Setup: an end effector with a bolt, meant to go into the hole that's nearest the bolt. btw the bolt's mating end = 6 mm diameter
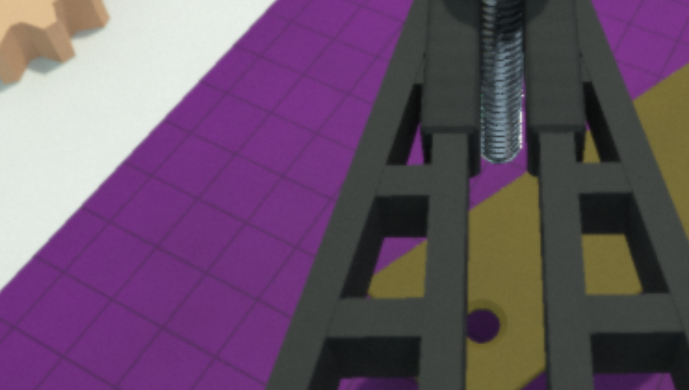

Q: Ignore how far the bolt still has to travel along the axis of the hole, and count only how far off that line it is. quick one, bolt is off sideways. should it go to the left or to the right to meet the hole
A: to the left
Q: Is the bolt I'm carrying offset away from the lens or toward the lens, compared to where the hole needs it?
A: It's offset toward the lens.
